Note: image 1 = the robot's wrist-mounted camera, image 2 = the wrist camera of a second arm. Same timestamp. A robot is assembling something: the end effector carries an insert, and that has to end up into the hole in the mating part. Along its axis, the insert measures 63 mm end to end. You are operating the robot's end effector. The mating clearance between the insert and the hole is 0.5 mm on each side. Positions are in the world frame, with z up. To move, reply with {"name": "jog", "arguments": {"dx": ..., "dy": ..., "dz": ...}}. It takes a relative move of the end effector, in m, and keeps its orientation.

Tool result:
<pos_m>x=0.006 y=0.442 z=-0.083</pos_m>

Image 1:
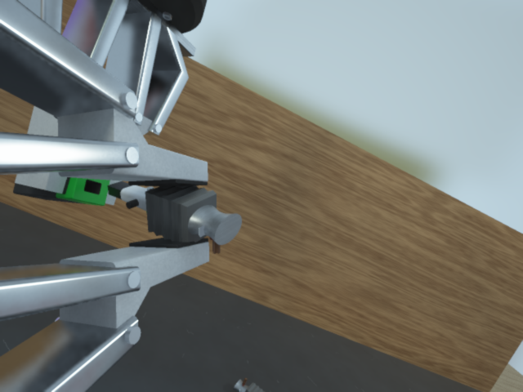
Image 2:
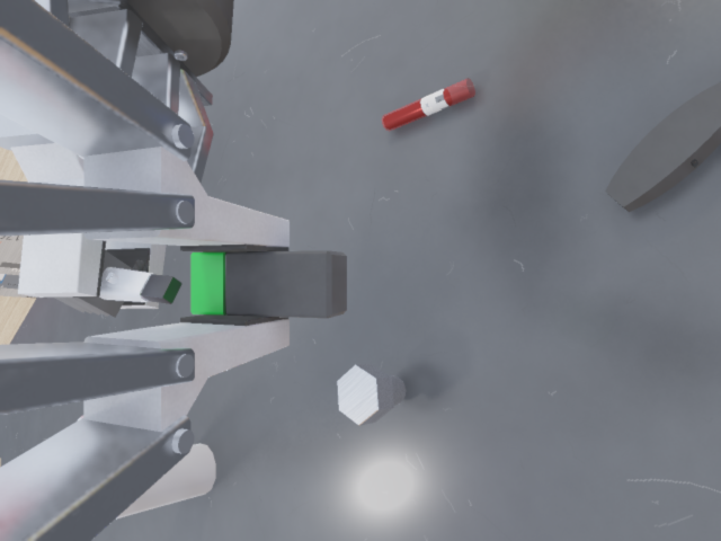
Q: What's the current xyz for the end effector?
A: x=0.006 y=0.442 z=-0.083
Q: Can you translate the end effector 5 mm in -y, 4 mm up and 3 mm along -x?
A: {"name": "jog", "arguments": {"dx": -0.003, "dy": -0.005, "dz": 0.004}}
